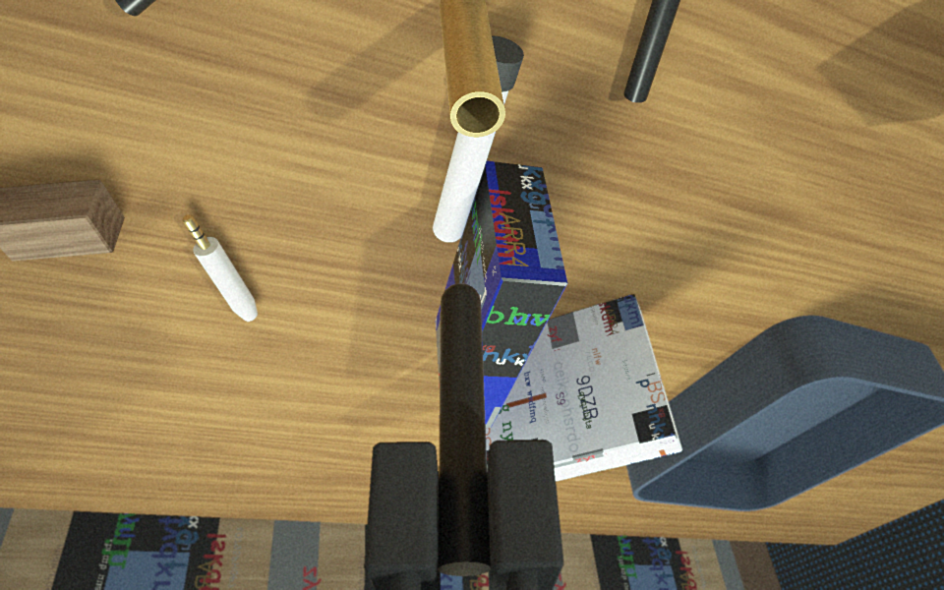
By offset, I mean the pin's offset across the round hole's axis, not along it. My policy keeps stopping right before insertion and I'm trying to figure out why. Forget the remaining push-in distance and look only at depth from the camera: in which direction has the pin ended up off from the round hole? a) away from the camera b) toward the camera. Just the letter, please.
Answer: b
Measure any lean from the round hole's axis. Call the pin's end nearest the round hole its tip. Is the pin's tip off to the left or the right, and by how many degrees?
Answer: The right, 4°
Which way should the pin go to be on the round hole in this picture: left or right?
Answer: right
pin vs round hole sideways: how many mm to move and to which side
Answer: 7.0 mm, right
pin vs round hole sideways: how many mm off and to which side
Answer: 7.0 mm, left
